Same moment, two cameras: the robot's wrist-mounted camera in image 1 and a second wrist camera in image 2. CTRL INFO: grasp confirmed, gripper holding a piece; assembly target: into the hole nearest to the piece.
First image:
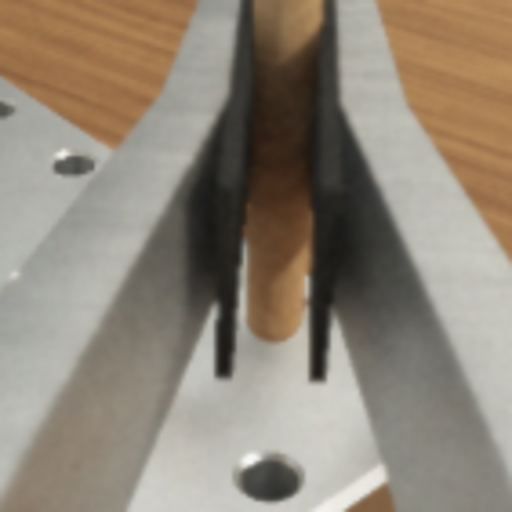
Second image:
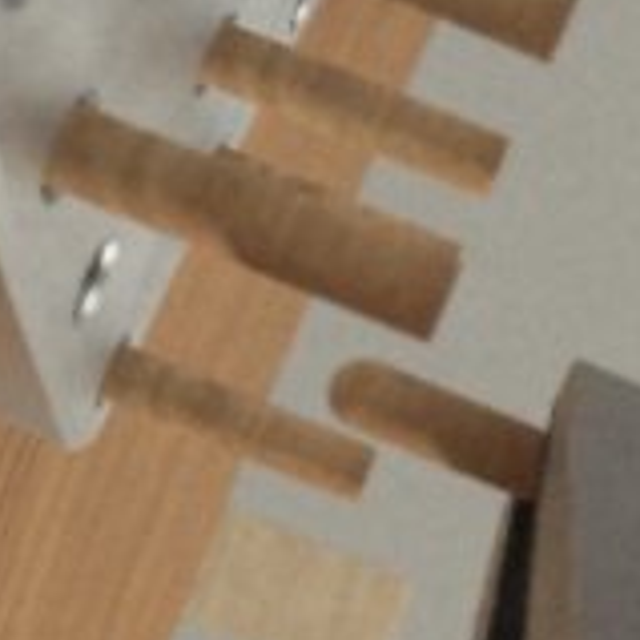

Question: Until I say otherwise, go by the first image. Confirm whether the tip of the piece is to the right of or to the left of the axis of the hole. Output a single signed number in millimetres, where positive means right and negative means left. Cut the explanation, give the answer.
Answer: -0.4

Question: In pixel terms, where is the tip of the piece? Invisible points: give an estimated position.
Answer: (272, 336)

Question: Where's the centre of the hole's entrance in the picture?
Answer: (269, 476)

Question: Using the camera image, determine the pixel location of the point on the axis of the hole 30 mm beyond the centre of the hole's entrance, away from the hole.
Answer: (277, 301)

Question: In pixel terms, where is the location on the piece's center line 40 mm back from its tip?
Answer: (286, 38)

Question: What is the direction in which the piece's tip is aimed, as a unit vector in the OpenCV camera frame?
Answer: [-0.04, 0.89, 0.45]

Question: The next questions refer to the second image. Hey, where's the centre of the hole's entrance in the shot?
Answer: (94, 280)

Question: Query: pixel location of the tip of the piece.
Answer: (331, 380)

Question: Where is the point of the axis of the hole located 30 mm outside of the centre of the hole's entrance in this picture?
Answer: (374, 397)

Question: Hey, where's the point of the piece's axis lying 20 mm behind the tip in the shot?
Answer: (522, 460)

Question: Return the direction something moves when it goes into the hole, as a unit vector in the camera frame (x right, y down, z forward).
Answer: [-0.91, -0.38, -0.18]

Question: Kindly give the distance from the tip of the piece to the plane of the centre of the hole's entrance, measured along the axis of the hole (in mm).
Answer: 25.5 mm

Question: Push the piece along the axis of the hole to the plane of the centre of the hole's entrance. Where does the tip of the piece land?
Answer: (91, 280)

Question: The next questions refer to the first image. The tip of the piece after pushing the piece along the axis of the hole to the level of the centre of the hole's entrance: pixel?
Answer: (265, 482)
